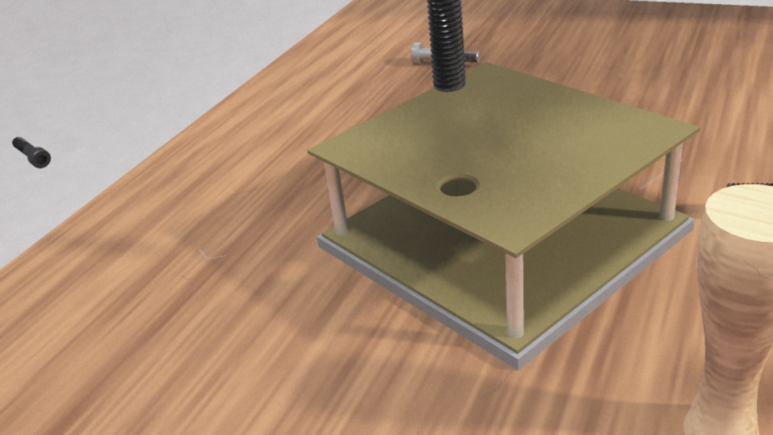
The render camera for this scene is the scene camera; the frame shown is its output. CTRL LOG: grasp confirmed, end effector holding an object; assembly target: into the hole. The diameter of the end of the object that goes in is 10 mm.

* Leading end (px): [449, 85]
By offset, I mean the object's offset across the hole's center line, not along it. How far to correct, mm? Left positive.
-0.7 mm
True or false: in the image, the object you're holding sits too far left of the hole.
True
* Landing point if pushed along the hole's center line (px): [455, 178]
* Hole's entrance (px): [457, 184]
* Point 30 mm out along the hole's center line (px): [452, 97]
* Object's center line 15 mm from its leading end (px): [446, 36]
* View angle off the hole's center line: 59 degrees
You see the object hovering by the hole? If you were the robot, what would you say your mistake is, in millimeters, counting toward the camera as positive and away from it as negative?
-4.0 mm
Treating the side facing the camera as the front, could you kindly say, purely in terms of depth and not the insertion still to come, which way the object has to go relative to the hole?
Toward the front
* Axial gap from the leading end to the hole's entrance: 31.9 mm
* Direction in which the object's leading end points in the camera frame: [0.10, 0.83, 0.55]
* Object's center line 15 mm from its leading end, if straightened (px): [446, 36]
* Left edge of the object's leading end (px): [433, 86]
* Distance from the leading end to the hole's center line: 4.0 mm
